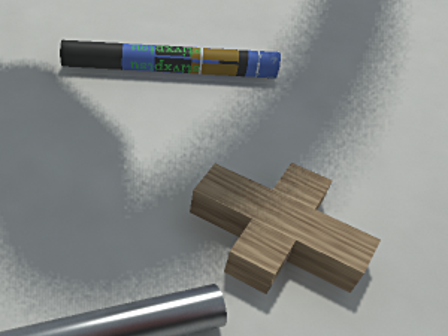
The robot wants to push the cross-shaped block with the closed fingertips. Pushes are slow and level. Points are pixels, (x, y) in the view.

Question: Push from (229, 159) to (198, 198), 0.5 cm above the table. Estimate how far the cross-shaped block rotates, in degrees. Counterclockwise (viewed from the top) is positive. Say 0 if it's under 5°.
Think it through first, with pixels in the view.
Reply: In the view, it goes mostly down.
The center of mass is at (279, 225). Projected to the push's height, it's at (277, 229).
The push's line passes left of the center of mass.
Pushing down, left of the center of mass, turns it counterclockwise.
Answer: 21
